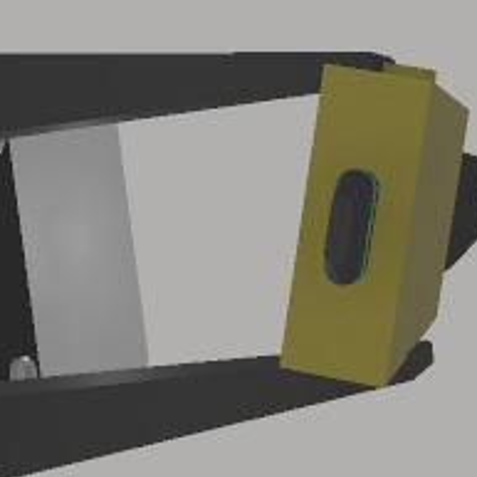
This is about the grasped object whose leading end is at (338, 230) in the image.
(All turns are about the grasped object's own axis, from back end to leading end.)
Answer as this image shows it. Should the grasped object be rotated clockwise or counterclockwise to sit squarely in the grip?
counterclockwise

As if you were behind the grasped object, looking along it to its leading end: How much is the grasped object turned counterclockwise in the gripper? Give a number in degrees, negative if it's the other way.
17
